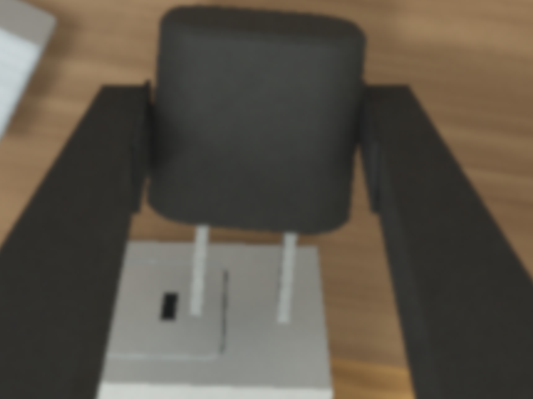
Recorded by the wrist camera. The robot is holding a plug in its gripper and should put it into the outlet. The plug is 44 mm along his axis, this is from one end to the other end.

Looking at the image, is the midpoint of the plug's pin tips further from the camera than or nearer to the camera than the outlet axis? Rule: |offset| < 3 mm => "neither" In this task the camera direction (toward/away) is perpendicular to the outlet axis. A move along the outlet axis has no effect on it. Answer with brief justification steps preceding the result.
Tip at (239, 310), outlet at (127, 305)
Gap along the axis ≈ 2.6 mm
Pushed straight in, it lands at (238, 326)
Its miss has a component of 22.0 px nearer to the camera
Scale that way ≈ 4.14 px/mm
Offset = 22.0 / 4.14 = 5.3 mm
=> Nearer
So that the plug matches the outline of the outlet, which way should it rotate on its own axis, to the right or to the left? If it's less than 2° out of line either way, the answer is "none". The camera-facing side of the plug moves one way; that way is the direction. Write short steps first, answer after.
Across its tip, its midline runs from (191, 306) to (287, 314)
Matched to the outlet, that would run from (191, 306) to (287, 314)
So it's rolled about 0°
=> none
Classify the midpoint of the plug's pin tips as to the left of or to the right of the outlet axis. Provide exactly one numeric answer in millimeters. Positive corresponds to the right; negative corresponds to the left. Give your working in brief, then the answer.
Tip at (239, 310), outlet at (127, 305)
Gap along the axis ≈ 2.6 mm
Pushed straight in, it lands at (238, 326)
Its miss has a component of 111.3 px to the right
Scale that way ≈ 6.68 px/mm
Offset = 111.3 / 6.68 = 16.7 mm
=> 16.7
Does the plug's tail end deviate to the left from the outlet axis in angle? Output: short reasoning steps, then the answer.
Tip at (239, 310)
30 mm back along its center line: (255, 112)
If it were straight, that would be at (243, 120)
The difference has a component of 13.7 px to the right
At about 6.97 px/mm, that's 13.7 / 6.97 = 2.0 mm
Its tail end leans asin(2.0 / 30) = 4° that way, so its tip points to the left
=> No
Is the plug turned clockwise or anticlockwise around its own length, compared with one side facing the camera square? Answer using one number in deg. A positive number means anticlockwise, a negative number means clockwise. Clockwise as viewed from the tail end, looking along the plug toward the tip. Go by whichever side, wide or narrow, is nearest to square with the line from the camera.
2
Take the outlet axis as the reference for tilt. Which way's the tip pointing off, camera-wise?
Toward the camera.
